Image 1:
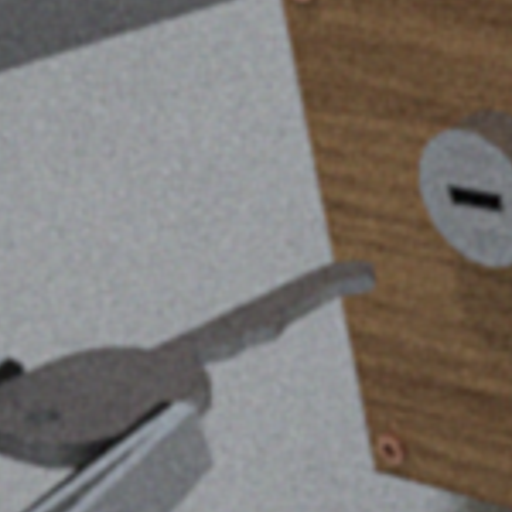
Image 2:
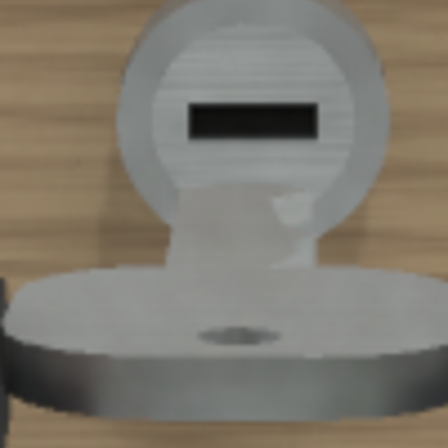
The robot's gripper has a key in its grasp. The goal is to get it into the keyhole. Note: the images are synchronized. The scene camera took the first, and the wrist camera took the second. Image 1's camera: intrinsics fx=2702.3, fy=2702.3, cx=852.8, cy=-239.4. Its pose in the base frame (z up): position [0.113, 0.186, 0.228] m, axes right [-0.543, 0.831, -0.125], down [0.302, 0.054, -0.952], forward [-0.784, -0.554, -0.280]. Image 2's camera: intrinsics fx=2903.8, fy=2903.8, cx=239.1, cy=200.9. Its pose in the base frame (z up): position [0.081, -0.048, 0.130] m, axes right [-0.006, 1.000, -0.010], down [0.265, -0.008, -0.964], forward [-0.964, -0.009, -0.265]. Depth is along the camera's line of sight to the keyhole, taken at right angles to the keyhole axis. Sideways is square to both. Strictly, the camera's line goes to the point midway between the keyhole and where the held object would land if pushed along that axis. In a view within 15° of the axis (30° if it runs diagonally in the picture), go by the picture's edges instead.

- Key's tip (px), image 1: (366, 269)
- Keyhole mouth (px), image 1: (475, 198)
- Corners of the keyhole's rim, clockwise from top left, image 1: (447, 184), (501, 194), (504, 213), (451, 203)
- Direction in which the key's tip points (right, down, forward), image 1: [0.56, -0.20, 0.81]
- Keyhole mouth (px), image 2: (253, 121)
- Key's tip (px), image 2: (248, 197)
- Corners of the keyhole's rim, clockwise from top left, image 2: (187, 103), (318, 102), (318, 139), (188, 141)
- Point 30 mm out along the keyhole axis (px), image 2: (252, 238)
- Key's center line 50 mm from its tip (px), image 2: (238, 364)
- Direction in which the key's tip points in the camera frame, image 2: [0.01, -0.16, 0.99]
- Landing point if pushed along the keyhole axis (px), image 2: (249, 121)
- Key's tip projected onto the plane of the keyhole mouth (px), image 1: (474, 198)

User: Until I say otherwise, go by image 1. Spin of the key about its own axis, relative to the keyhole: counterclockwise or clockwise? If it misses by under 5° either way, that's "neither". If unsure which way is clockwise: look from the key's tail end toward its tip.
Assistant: neither

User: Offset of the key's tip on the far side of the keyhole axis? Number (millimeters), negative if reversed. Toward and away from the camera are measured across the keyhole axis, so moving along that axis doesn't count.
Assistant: 0

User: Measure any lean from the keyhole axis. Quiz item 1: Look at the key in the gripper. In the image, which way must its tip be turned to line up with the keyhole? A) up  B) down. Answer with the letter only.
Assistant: A

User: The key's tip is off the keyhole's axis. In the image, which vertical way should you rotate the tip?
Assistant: Up

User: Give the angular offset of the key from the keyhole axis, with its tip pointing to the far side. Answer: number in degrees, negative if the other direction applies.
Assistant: 3

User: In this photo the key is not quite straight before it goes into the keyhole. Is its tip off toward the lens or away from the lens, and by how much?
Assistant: Away from the lens, 3°

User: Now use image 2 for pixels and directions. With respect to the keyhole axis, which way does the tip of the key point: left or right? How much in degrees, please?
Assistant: 0°
